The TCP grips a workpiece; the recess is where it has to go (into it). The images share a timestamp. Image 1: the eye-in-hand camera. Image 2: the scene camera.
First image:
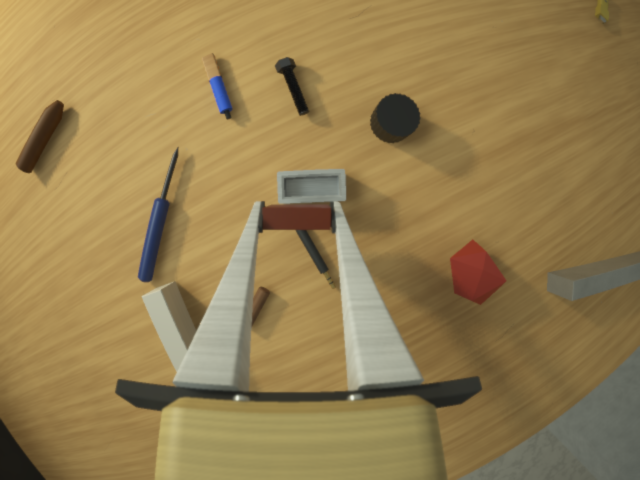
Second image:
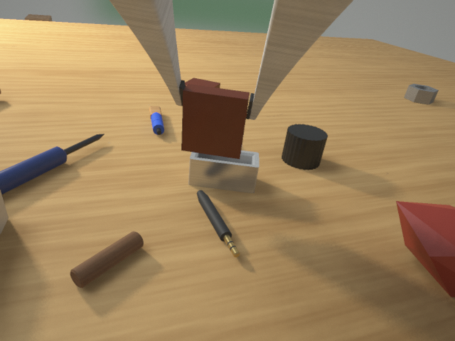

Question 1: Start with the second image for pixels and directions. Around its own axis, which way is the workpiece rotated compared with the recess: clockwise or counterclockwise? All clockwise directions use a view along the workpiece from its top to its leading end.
clockwise
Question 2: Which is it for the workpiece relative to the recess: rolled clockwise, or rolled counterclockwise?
clockwise
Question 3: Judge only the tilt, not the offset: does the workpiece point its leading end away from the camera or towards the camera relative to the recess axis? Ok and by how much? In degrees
2 deg away
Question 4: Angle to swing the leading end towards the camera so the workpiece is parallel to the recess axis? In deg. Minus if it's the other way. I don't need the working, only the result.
+2
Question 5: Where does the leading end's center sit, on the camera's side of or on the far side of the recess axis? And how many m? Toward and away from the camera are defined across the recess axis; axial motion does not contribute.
0.017 m to the camera's side
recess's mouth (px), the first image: [311, 186]
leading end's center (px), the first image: [299, 213]
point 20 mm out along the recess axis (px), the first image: [311, 184]
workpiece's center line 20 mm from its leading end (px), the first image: [298, 216]
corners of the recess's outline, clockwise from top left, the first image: [283, 177], [338, 175], [339, 194], [284, 197]
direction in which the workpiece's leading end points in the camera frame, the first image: [-0.02, -0.15, 0.99]
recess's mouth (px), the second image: [225, 155]
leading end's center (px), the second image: [211, 150]
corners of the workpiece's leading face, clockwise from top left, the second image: [185, 141], [241, 150], [239, 159], [181, 150]
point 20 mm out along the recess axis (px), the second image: [228, 126]
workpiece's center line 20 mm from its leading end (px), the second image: [214, 118]
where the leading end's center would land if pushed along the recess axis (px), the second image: [210, 166]
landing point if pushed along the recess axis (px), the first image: [300, 213]
